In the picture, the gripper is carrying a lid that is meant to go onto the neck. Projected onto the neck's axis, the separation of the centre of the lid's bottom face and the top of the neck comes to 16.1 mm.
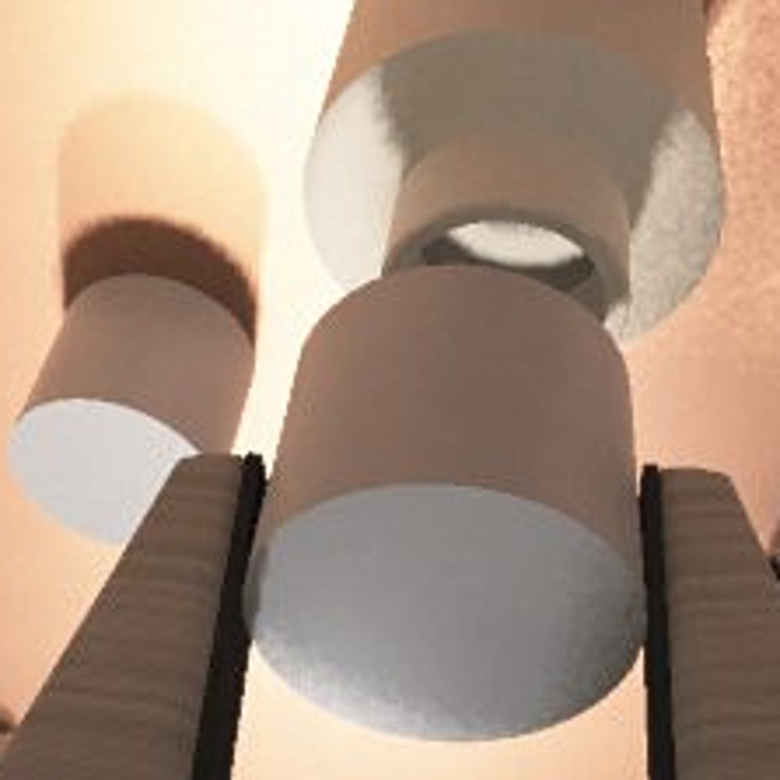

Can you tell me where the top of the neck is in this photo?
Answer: (504, 302)

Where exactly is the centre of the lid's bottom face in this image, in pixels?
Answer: (462, 396)

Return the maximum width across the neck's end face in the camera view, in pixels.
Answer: 242

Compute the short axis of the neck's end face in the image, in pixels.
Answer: 181

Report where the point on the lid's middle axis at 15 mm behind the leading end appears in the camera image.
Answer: (453, 502)

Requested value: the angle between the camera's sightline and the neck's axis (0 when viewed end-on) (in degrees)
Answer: 39

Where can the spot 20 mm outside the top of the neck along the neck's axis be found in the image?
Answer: (492, 436)

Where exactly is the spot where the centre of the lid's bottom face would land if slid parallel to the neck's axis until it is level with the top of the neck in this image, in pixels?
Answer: (474, 291)

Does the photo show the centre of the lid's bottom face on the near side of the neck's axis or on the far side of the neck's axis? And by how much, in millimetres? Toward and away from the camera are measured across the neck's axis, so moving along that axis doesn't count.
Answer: 1 mm to the near side

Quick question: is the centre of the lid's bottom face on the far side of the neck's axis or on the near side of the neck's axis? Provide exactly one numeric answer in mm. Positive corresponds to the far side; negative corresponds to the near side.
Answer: -1

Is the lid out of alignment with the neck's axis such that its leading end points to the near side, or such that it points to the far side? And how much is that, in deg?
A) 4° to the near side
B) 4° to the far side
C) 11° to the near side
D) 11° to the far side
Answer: B

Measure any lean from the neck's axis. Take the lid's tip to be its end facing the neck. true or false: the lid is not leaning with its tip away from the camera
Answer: false
